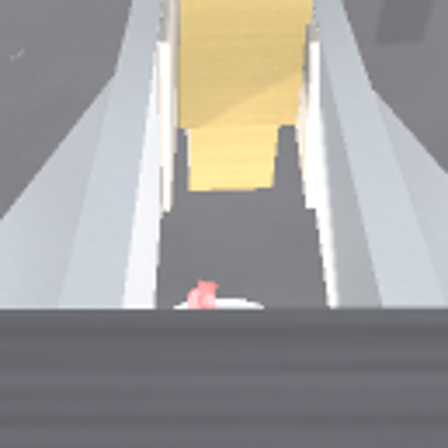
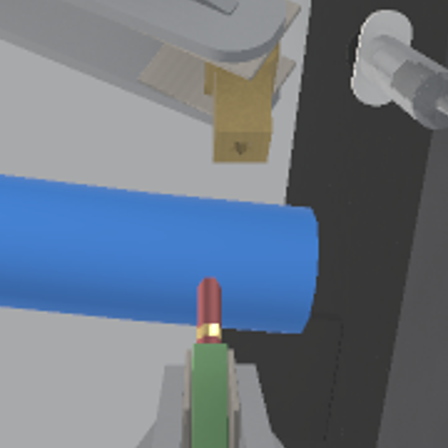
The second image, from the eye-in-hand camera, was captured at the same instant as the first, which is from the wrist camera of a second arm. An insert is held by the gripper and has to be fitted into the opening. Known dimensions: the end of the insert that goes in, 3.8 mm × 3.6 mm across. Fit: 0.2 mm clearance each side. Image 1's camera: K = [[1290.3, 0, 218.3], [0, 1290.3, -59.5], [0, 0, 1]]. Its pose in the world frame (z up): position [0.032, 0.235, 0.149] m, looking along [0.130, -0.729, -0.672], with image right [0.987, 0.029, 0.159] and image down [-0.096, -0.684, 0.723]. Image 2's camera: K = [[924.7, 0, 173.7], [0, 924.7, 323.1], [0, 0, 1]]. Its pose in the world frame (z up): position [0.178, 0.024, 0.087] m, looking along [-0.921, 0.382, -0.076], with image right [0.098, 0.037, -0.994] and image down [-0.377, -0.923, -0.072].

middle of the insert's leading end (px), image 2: [209, 279]
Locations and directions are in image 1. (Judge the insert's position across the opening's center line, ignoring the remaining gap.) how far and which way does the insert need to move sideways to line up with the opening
2 mm right
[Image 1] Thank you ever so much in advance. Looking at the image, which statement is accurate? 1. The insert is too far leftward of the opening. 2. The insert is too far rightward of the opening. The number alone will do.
1
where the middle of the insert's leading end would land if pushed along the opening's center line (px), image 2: [209, 155]
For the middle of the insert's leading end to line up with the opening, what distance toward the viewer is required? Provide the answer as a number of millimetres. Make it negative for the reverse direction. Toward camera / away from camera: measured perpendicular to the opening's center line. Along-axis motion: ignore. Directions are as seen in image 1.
-5
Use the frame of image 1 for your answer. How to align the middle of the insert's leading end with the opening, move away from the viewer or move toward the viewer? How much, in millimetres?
5 mm away
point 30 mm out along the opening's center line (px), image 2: [244, 316]
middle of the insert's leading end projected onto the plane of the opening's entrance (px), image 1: [209, 194]
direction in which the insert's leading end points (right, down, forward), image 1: [0.04, -0.67, -0.74]
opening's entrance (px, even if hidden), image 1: [227, 155]
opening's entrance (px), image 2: [241, 147]
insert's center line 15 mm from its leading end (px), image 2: [209, 369]
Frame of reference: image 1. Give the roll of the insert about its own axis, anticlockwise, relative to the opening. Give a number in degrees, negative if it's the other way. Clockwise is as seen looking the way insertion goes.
0.0
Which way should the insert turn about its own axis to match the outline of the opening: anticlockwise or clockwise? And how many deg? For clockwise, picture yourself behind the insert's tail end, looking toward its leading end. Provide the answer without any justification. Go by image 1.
0.0 deg
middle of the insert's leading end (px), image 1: [204, 289]
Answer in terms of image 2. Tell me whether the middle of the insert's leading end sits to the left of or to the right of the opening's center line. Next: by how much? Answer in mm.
5 mm left
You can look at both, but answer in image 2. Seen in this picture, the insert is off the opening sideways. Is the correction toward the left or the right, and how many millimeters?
Toward the right, 5 mm
